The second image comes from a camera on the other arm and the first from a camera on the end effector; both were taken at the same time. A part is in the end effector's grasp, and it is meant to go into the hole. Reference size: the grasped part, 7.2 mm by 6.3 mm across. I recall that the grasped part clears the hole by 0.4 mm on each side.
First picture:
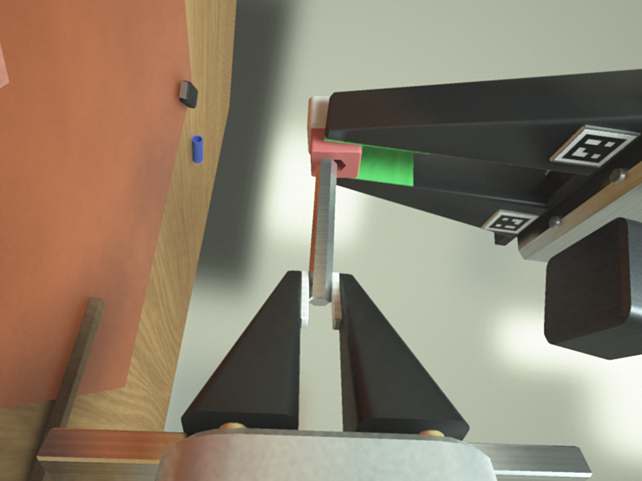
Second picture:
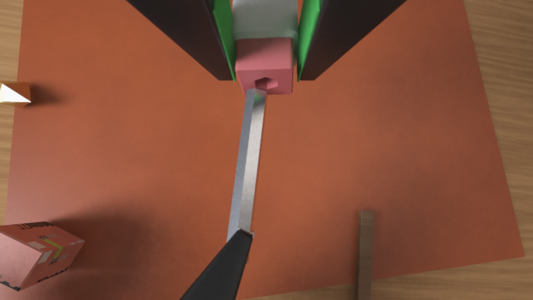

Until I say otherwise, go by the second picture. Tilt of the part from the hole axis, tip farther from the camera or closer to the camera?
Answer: closer
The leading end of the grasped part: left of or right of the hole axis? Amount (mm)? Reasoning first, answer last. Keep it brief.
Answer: Tip at [257, 91], hole at [266, 83]
Gap along the axis ≈ 1.3 mm
Pushed straight in, it lands at [257, 87]
Its miss has a component of 8.6 px left
Scale that way ≈ 3.17 px/mm
Offset = 8.6 / 3.17 = 2.7 mm
Answer: left, 2.7 mm
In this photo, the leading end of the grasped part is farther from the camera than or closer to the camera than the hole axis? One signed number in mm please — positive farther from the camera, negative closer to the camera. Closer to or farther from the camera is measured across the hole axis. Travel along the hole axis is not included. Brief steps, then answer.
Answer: The second picture: tip at [257, 91], hole at [266, 83]
The first picture: tip at [326, 163], hole at [335, 165]
Let g be the gap along the axis, d the offset away from the second picture's camera, and s the offset to the right in the second picture
s ≈ -2.7 mm
In the second picture it looks 2.6 mm out along the axis: 0.89 g + 0.45 d + 0.01 s = 2.6
In the first picture it looks -2.9 mm across the axis (right is positive): -0.99 d - 0.11 s = -2.9
Solving: g = 1.3 mm, d = 3.2 mm
Answer: +3.2
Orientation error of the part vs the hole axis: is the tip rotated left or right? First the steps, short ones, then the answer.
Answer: Tip at [257, 91]
30 mm back along its center line: [245, 185]
If it were straight, that would be at [256, 185]
The difference has a component of 10.4 px left
At about 3.37 px/mm, that's 10.4 / 3.37 = 3.1 mm
Its back end leans asin(3.1 / 30) = 6° that way, so its tip points right
Answer: right
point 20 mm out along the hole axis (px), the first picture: [334, 214]
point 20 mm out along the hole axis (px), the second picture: [265, 146]
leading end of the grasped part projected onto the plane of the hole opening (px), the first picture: [326, 160]
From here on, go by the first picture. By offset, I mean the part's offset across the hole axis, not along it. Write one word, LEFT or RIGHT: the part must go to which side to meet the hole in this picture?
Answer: RIGHT
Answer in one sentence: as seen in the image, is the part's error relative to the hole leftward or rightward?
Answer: Its error is leftward.
